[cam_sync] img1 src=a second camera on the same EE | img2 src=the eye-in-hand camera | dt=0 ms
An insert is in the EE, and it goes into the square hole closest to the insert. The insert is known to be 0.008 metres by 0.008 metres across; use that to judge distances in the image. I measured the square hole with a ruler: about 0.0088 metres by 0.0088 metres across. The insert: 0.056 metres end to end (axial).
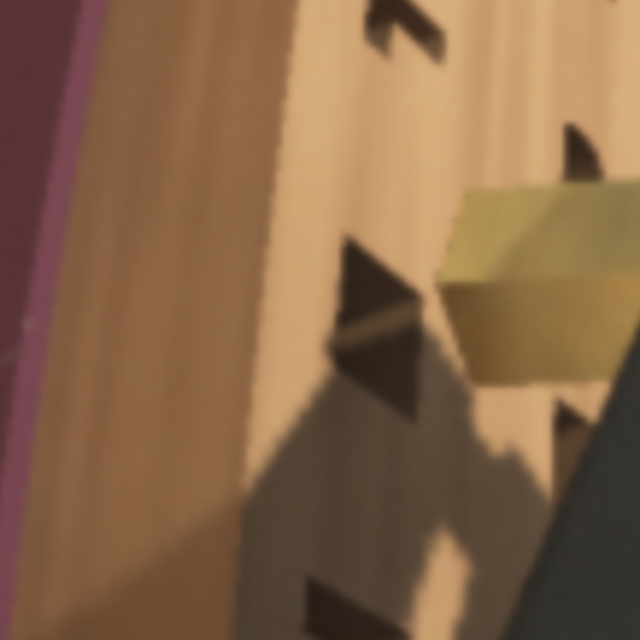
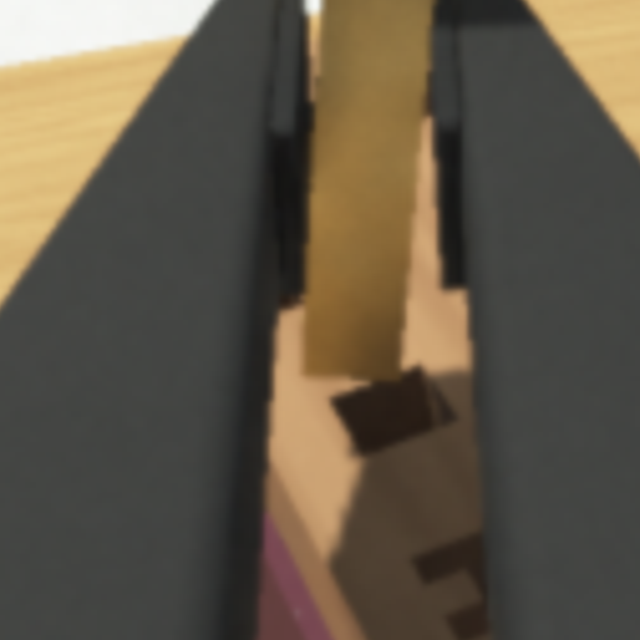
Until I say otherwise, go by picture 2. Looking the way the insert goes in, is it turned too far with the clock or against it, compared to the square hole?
With it

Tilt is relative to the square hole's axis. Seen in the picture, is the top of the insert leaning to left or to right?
right

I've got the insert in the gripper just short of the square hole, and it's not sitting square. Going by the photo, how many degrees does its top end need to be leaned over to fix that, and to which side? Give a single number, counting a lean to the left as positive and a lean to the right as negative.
14°

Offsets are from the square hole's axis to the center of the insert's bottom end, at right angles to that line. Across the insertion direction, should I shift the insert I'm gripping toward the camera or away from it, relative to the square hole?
I should shift it away from the camera.

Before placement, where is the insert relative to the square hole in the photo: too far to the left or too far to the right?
It's too far to the left.

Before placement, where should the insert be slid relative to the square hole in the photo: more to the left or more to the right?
It should be slid more to the right.
